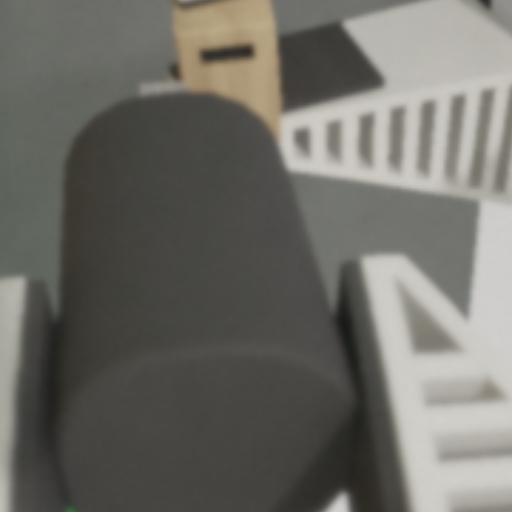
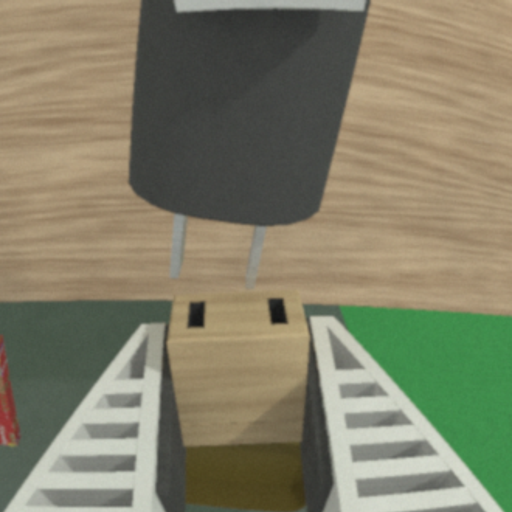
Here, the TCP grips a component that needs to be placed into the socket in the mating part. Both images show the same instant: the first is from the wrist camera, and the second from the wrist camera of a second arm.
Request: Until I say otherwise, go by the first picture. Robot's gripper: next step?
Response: Swing the component's back end 3° to the left and 10° away from the viewer, pivoting on its tip. Turn it 4° anticlockwise, as seen from its back end. Move the component 9.5 mm to the right and 4.3 mm toward the viewer. Then push it straight in.
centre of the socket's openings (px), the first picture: (231, 90)
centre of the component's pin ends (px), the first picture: (166, 126)
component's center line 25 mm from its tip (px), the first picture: (180, 229)
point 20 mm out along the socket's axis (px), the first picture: (244, 190)
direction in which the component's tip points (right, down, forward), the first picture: [-0.06, -0.72, 0.69]
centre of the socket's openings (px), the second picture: (237, 312)
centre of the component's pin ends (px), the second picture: (213, 274)
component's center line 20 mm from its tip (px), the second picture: (228, 166)
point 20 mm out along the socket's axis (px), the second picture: (231, 191)
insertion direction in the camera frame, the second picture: [0.04, 0.75, 0.66]
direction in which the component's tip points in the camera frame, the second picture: [-0.14, 0.70, 0.69]
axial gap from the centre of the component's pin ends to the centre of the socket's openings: 1.5 mm
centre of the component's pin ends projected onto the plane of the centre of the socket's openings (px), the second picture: (213, 282)
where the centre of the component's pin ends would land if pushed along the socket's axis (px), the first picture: (166, 119)
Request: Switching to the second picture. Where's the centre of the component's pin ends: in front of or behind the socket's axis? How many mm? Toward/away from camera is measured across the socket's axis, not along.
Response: 9.8 mm behind
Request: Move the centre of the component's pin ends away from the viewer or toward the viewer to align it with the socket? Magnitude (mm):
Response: 9.8 mm toward
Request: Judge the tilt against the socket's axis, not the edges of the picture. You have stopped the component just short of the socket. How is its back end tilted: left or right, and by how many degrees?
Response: Right, 10°
